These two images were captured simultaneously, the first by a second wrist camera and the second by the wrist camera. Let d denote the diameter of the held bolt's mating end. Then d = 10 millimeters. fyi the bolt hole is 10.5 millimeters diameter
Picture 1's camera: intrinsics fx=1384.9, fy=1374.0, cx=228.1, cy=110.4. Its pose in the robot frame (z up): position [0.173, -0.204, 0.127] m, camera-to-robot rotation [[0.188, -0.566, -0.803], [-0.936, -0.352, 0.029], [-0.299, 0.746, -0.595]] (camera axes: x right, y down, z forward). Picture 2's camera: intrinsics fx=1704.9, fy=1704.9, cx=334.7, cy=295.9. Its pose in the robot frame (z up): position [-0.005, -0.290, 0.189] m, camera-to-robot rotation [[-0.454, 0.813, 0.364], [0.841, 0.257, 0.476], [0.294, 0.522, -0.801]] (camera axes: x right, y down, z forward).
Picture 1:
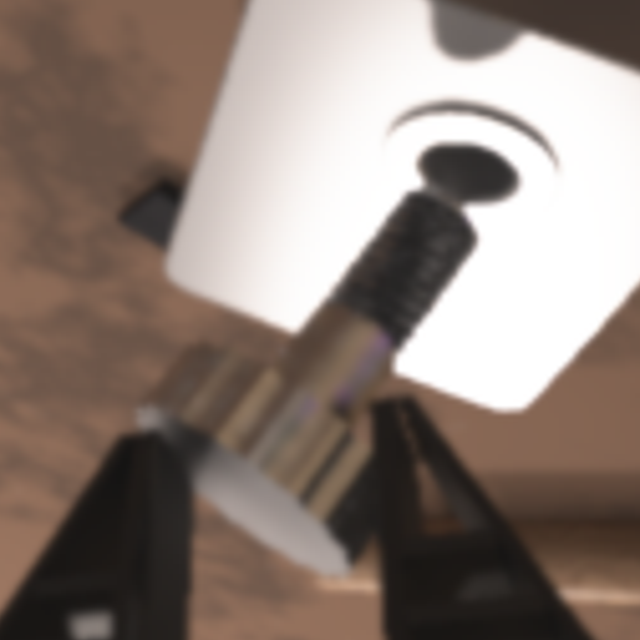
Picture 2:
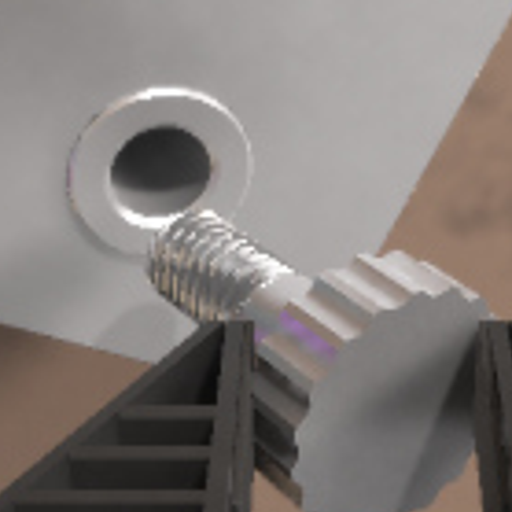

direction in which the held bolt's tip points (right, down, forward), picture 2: [-0.61, -0.42, 0.67]
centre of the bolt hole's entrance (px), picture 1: x=468, y=174
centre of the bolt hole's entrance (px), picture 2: x=162, y=176
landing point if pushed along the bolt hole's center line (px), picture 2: x=166, y=209
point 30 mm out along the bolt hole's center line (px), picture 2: x=235, y=335
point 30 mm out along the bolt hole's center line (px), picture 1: x=404, y=422
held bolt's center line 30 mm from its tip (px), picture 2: x=373, y=391
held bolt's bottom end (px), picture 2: x=185, y=252

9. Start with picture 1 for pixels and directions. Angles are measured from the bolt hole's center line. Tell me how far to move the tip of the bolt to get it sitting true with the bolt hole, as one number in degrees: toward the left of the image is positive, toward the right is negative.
18.9°

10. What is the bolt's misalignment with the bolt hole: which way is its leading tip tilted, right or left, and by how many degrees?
Right, 18.9 degrees

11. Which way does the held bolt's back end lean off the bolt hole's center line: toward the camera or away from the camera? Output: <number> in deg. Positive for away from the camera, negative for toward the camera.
7.4

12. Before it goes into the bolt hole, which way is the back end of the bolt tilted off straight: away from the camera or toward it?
The back end is tilted 7.4° away from the camera.

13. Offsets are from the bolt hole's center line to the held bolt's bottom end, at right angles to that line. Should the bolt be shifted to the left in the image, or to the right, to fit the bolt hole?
It should be shifted to the right.

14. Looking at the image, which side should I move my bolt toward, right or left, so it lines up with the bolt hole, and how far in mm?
Right, 1.4 mm
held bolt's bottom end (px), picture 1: x=442, y=217

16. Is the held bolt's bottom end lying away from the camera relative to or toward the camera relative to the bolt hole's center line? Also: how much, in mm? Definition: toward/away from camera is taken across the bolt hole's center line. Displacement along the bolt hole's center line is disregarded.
toward, 3.7 mm

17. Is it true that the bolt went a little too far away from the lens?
No
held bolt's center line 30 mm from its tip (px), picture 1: x=268, y=455
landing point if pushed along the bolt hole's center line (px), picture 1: x=460, y=150
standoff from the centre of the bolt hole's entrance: 8.8 mm
